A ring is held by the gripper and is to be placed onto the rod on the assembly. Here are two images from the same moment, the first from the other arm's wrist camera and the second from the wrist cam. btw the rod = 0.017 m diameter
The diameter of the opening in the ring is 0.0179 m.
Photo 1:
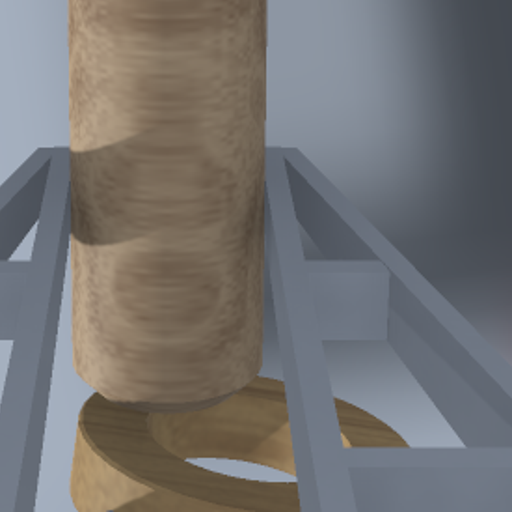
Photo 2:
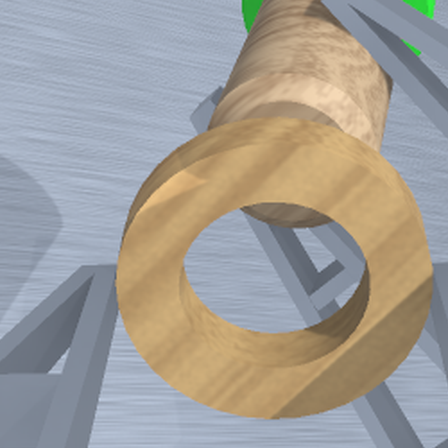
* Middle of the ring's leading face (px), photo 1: [249, 434]
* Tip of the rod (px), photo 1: [167, 379]
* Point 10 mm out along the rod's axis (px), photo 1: [167, 482]
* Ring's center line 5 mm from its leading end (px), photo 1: [241, 490]
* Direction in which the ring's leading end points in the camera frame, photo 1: [0.13, -0.99, -0.10]
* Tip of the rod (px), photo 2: [288, 162]
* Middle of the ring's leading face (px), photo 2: [274, 254]
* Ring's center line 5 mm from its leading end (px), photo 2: [274, 280]
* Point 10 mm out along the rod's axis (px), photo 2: [271, 213]
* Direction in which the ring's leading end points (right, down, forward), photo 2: [-0.01, -0.39, 0.92]
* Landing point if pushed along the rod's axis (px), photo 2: [278, 241]
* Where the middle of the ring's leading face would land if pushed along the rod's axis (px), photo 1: [249, 408]
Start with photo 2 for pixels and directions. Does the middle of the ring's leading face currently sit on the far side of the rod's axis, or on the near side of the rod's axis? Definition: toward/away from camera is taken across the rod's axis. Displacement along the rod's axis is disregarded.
Far side
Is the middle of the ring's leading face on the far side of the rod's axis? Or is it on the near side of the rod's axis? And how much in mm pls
8.9 mm to the far side
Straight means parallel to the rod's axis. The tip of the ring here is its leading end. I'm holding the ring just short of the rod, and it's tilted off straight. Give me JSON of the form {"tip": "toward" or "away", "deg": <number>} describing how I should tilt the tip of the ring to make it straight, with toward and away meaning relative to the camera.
{"tip": "toward", "deg": 4}
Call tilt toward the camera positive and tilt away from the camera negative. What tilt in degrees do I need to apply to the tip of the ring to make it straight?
+4°
